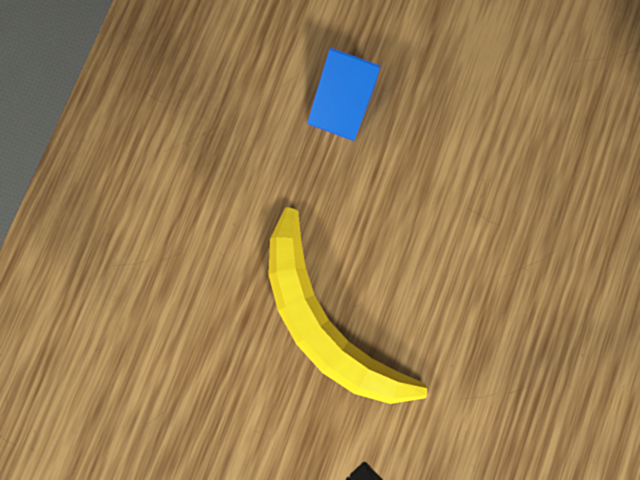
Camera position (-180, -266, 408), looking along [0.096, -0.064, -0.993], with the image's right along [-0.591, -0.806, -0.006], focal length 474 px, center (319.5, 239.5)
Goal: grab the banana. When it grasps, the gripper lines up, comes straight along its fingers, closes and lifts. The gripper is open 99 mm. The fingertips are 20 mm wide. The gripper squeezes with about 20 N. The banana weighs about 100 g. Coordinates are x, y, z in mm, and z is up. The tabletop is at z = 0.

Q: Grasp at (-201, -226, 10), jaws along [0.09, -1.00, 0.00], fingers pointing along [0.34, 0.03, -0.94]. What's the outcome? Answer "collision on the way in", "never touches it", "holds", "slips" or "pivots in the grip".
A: holds
